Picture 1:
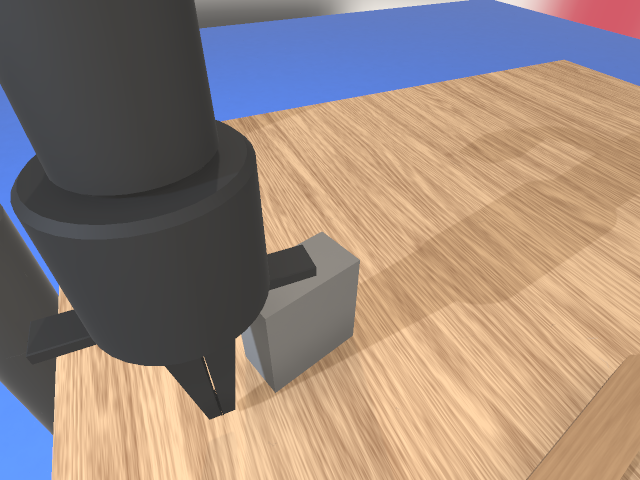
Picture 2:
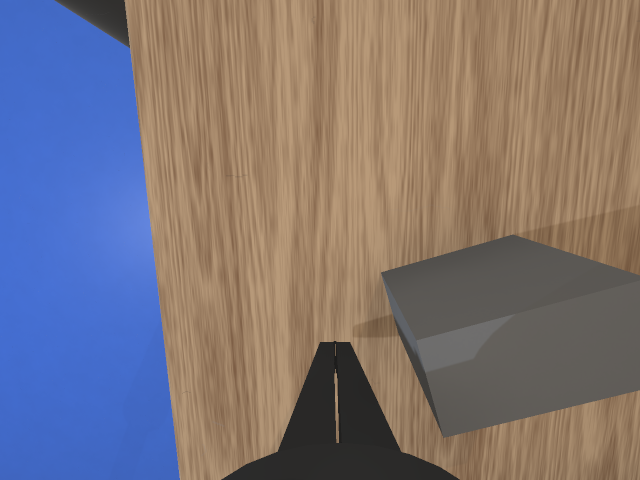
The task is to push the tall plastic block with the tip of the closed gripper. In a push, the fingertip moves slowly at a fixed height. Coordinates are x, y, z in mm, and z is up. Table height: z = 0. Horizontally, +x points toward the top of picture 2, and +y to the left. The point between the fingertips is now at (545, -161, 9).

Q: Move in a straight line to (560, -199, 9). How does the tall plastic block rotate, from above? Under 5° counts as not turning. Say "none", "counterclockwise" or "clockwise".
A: none

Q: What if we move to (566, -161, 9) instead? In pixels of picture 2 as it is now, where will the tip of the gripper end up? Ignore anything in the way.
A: (335, 306)

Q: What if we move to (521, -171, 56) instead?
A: (361, 465)

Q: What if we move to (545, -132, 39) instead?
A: (264, 379)

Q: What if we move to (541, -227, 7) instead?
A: (465, 353)

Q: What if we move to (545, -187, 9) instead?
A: (385, 347)
